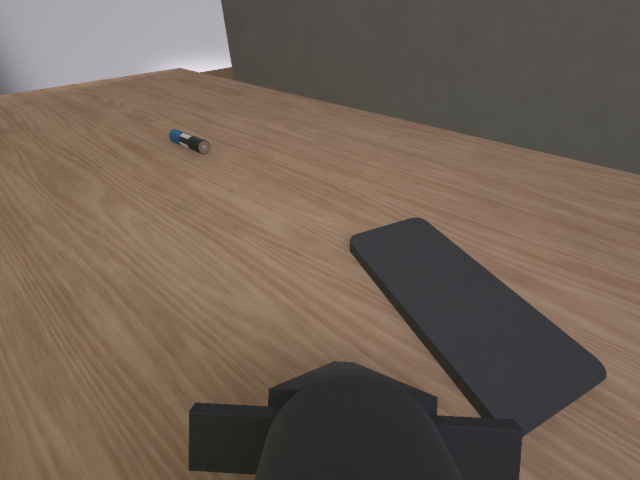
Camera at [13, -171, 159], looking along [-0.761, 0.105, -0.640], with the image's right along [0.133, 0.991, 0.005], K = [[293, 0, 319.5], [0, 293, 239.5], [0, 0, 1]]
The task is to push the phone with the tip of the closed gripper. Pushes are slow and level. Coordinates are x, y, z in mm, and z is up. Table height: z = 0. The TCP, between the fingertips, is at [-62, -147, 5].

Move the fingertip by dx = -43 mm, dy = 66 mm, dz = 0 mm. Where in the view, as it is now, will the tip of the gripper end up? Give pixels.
[426, 293]

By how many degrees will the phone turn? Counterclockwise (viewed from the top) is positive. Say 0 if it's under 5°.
-6
